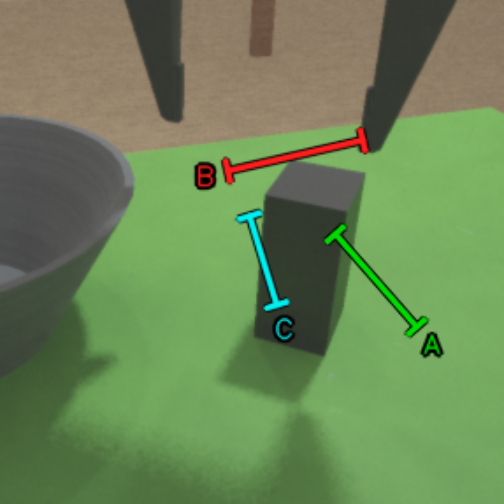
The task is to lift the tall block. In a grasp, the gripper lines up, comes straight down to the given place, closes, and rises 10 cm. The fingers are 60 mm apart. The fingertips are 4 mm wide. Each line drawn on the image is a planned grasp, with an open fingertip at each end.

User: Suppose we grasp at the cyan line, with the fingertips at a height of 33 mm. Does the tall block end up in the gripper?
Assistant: No
